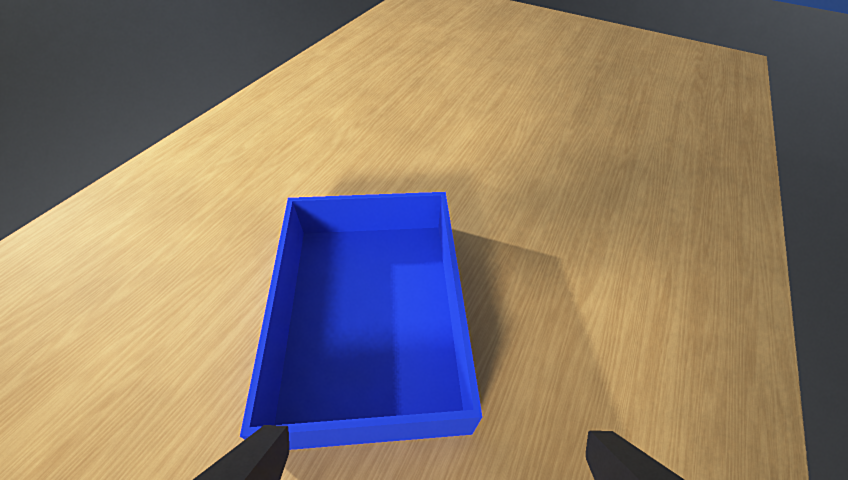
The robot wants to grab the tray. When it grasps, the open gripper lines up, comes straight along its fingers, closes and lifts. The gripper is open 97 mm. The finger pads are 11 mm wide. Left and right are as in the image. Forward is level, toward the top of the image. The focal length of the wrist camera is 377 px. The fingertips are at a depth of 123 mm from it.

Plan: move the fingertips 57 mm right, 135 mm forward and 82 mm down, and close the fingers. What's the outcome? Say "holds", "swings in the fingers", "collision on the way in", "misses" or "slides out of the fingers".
holds

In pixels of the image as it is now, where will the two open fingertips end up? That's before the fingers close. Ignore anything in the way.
[439, 254] and [573, 257]

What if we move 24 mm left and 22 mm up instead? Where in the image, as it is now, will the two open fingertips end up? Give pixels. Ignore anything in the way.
[181, 420] and [531, 426]

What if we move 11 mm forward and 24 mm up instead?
[276, 378] and [606, 384]

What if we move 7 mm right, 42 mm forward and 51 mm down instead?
[347, 366] and [541, 370]
